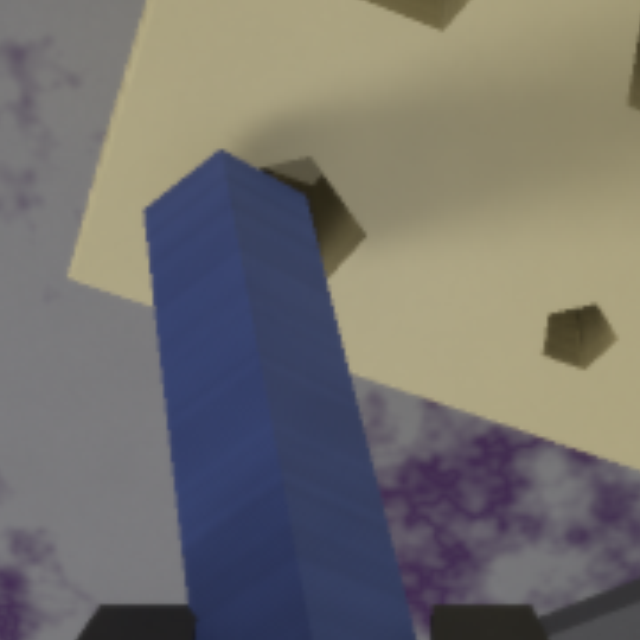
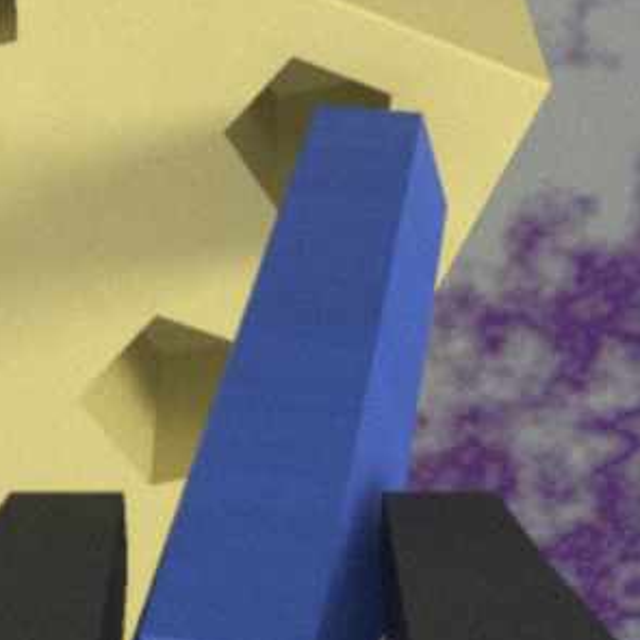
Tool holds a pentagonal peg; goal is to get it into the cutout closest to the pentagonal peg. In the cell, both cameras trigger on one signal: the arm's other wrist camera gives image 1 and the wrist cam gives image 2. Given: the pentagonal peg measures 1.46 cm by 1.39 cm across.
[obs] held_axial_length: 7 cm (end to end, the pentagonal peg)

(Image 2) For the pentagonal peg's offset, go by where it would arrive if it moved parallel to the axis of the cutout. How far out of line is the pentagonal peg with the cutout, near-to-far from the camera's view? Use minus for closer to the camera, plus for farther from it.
+2.6 mm

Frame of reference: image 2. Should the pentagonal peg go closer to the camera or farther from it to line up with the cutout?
Closer

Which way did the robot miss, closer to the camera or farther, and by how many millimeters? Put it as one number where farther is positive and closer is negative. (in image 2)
+2.6 mm

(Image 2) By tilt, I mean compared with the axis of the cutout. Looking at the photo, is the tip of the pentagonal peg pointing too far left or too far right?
It's pointing too far right.

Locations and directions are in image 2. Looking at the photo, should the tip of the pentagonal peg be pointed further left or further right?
It should be pointed further left.

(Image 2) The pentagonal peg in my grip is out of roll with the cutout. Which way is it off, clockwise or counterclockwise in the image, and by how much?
Counterclockwise, by 22°.

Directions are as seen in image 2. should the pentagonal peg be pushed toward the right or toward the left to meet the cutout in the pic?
toward the left

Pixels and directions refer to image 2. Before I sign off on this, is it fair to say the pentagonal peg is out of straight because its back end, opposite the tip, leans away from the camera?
No

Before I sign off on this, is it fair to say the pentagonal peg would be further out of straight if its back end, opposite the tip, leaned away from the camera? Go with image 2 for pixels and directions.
No
